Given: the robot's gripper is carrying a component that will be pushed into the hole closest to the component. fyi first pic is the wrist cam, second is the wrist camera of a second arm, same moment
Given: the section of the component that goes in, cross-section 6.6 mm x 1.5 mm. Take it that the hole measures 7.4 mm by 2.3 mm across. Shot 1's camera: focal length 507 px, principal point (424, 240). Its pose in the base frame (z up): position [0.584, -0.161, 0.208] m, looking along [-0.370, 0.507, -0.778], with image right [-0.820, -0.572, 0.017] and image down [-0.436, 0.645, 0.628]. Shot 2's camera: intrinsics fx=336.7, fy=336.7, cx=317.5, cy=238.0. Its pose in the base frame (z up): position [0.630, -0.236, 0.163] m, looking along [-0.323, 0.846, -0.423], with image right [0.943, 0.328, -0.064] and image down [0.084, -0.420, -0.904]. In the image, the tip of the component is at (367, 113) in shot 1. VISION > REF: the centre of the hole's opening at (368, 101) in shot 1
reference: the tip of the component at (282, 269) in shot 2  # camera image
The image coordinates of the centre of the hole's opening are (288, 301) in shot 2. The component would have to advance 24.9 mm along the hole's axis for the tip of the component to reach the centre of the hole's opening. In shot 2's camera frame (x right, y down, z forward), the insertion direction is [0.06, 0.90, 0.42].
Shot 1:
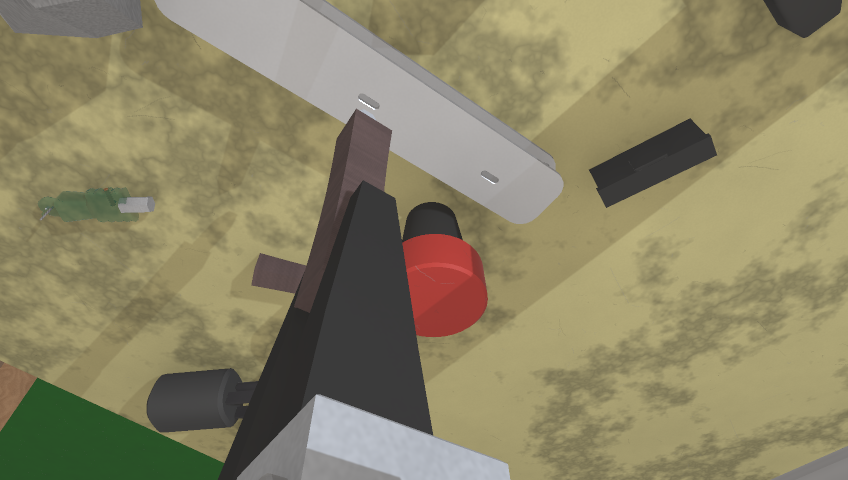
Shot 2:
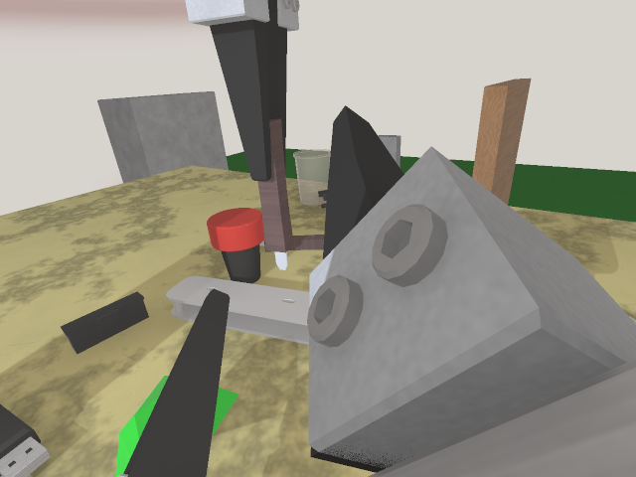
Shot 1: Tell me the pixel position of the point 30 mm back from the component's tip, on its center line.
(358, 170)

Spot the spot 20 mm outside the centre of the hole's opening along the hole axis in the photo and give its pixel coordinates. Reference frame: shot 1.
(364, 130)

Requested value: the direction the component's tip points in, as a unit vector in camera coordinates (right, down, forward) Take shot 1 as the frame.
[-0.01, -0.63, 0.78]

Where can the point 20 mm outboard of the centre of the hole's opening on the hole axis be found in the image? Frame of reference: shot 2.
(284, 270)

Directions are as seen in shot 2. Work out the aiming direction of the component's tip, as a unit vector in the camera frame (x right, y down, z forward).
[0.06, 0.90, 0.42]

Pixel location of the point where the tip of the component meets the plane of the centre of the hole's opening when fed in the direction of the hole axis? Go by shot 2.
(287, 309)

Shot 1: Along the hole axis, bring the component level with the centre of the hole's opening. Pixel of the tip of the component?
(373, 78)

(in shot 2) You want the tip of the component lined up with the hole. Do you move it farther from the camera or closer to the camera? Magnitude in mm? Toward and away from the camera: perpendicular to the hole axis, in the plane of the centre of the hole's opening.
farther, 7.8 mm

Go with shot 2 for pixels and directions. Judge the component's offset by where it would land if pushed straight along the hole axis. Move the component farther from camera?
Yes

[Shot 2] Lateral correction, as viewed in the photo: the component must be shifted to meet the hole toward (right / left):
Right

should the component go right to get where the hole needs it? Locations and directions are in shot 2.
yes

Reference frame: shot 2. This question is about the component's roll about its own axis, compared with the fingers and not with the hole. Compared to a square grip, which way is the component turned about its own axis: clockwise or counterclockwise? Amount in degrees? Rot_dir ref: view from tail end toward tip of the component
0°
